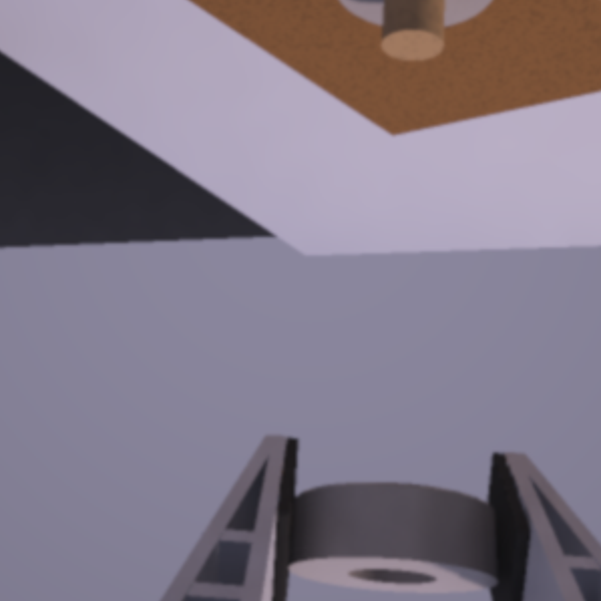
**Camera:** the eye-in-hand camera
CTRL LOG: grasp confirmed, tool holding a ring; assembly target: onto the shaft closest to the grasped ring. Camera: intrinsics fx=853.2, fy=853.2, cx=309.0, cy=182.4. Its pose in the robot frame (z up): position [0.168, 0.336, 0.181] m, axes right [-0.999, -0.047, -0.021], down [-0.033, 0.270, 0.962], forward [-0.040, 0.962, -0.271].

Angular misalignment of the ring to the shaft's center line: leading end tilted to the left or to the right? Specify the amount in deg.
1° left
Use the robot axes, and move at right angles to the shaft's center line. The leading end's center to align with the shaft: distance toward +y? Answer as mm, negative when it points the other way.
-0.2
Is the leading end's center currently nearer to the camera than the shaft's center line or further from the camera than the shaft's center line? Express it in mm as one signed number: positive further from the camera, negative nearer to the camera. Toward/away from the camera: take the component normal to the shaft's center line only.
0.2
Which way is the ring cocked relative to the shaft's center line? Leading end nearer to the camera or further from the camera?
further
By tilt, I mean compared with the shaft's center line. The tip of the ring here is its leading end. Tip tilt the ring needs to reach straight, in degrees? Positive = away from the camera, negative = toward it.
-13°
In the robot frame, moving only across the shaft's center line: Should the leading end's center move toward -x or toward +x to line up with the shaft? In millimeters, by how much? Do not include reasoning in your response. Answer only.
0.1 mm -x
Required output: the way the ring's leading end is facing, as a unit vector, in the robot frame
[-0.06, 0.29, -0.96]
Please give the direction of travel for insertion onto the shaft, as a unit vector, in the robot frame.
[-0.06, 0.07, -1.00]
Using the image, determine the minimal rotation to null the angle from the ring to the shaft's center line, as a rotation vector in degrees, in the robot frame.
[-13, -1, 1]
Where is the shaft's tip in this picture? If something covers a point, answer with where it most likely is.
x=412, y=45
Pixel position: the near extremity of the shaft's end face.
x=413, y=30
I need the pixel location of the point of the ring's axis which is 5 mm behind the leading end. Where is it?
x=392, y=551
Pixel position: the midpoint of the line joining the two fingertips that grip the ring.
x=390, y=497
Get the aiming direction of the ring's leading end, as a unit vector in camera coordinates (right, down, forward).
[0.07, -0.84, 0.54]
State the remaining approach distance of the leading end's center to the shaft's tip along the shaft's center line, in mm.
61.8 mm
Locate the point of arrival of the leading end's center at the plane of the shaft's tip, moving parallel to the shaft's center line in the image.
x=411, y=46
